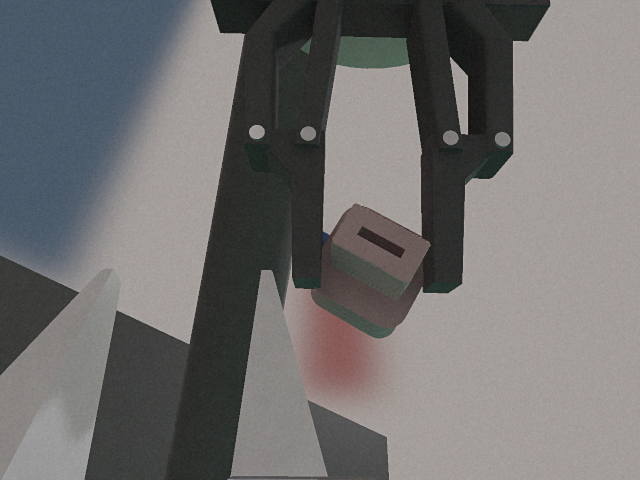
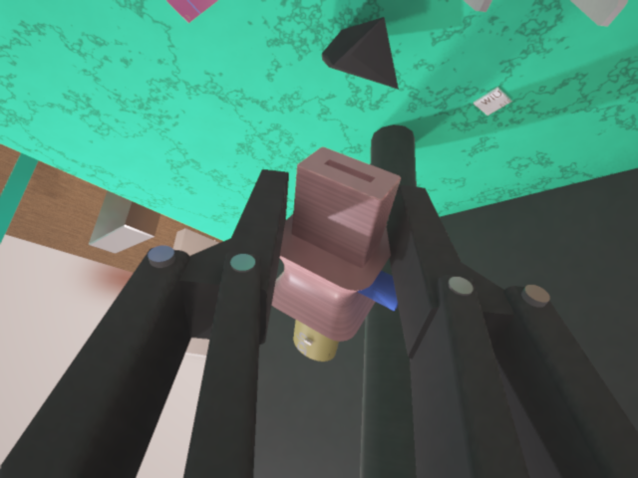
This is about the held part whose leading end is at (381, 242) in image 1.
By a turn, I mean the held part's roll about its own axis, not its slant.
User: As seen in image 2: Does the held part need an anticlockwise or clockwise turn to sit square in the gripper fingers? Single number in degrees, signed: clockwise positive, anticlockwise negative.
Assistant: -28
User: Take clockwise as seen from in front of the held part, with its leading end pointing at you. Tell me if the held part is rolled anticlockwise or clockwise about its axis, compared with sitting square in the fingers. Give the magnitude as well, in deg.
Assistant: 28 degrees clockwise
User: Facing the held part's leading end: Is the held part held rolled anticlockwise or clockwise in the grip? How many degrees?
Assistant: 28 degrees clockwise
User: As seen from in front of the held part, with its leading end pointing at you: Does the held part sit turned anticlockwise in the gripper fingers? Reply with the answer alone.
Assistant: no
